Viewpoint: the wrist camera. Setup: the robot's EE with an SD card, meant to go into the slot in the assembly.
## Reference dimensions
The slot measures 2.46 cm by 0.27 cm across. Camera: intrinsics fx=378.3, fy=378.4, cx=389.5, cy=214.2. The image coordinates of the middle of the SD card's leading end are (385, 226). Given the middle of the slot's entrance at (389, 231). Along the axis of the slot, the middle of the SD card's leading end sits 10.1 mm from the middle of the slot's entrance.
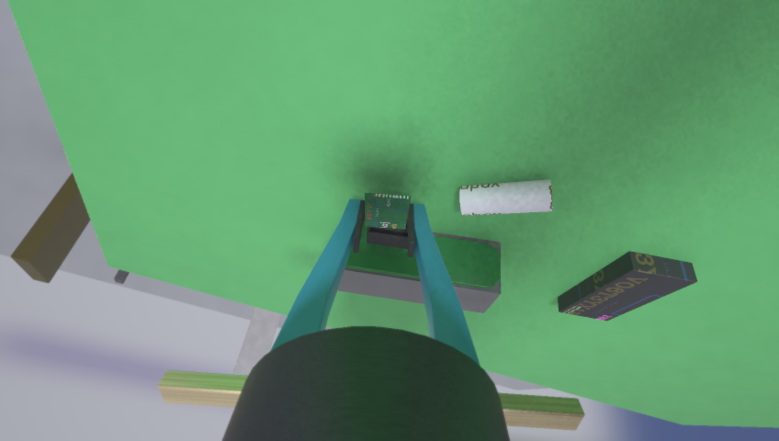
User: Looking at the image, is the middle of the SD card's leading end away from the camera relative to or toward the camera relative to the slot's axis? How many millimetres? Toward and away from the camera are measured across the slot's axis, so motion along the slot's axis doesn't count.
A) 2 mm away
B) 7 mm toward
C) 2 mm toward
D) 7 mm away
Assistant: C
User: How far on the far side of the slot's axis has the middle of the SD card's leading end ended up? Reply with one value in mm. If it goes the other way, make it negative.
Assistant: -2
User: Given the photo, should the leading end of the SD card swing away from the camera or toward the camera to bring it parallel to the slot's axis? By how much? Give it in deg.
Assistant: 0 degrees
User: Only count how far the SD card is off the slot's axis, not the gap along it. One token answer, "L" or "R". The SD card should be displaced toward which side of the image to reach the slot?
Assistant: R
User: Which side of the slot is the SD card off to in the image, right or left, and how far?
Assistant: Left, 3 mm
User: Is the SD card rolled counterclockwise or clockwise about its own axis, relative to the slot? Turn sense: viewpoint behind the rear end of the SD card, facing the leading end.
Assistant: counterclockwise
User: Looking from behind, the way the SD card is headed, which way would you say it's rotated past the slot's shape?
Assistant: Counterclockwise.
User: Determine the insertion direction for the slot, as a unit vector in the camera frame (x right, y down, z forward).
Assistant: [-0.05, 0.52, 0.85]
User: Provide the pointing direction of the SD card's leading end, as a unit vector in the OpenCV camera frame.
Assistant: [-0.06, 0.52, 0.85]
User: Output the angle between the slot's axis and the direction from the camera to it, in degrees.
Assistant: 29
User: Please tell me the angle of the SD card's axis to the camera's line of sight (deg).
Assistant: 30
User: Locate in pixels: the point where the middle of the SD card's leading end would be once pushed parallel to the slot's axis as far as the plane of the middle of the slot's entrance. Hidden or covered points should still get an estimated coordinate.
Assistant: (384, 234)
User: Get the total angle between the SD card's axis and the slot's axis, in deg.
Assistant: 1
